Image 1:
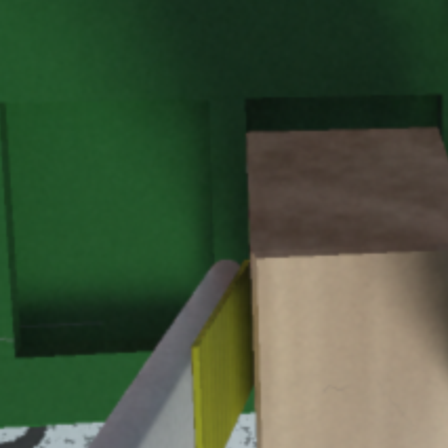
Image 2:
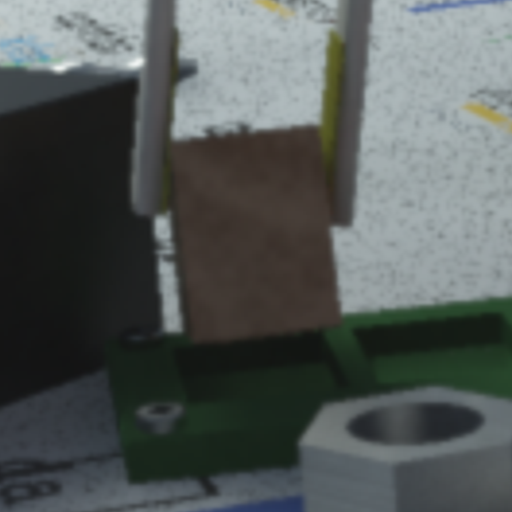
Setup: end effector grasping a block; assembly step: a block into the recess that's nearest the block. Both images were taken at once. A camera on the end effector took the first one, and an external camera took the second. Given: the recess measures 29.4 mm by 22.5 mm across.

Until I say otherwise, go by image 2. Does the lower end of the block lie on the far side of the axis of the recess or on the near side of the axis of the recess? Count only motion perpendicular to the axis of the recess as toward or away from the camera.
Far side
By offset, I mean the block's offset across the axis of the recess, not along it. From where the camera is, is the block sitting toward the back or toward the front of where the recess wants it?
back
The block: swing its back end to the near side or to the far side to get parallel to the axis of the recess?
Near side
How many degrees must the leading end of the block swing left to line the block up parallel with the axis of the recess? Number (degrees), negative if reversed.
1
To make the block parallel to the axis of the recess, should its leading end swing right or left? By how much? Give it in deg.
Left, 1 deg
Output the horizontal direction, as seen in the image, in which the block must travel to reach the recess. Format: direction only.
left
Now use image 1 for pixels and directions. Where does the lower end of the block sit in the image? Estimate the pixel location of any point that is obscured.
(342, 240)
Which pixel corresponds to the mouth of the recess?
(347, 221)
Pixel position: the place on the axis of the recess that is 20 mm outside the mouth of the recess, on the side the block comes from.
(360, 269)
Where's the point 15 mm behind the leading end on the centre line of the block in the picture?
(353, 307)
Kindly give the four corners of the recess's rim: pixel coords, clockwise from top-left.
(245, 98), (443, 94), (443, 336), (252, 346)
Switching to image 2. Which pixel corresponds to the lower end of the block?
(259, 331)
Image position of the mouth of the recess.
(257, 366)
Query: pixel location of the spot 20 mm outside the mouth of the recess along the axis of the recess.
(245, 229)
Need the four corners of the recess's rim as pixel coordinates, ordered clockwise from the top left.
(171, 347), (322, 330), (350, 387), (188, 404)
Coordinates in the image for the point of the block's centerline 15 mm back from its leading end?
(247, 226)
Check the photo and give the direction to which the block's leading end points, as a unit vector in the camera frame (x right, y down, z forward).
[0.11, 0.99, -0.03]
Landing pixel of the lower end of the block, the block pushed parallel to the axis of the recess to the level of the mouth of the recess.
(262, 363)
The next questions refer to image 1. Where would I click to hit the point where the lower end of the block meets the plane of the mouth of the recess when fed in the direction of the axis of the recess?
(340, 230)
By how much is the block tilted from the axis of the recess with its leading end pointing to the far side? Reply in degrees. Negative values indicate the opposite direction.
-12
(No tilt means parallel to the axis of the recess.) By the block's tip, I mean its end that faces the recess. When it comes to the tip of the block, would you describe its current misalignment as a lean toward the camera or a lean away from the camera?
Toward
